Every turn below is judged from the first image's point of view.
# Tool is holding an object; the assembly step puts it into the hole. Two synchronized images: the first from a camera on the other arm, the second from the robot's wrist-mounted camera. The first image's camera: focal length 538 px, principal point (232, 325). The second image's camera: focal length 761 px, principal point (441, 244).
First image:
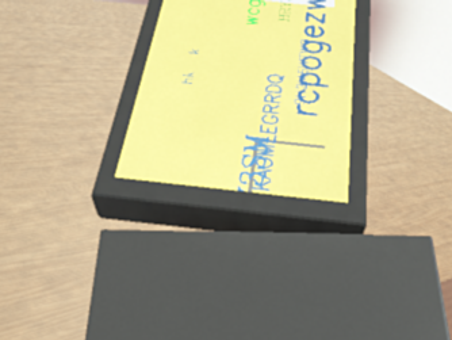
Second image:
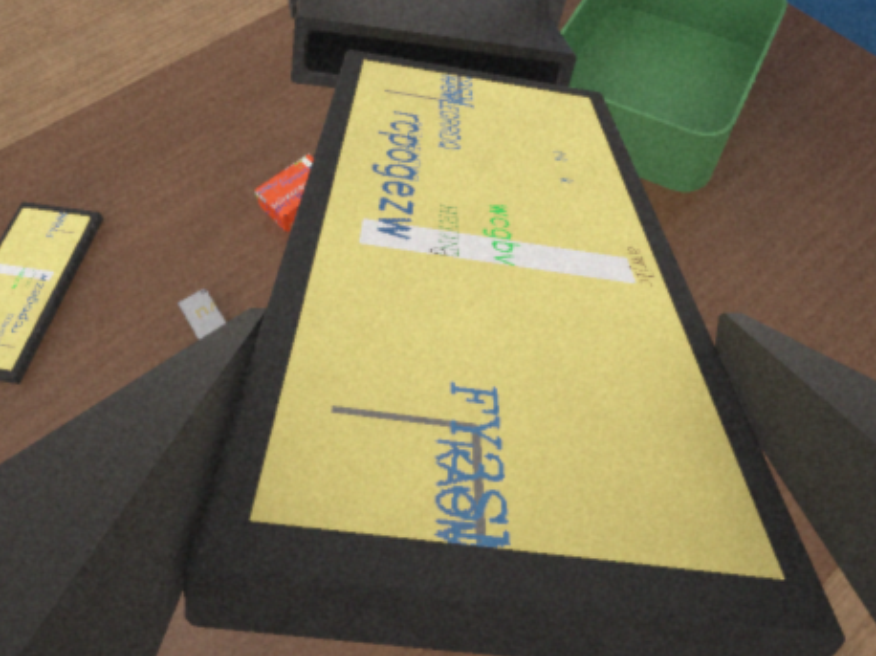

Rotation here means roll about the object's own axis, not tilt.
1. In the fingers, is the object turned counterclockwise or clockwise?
Counterclockwise
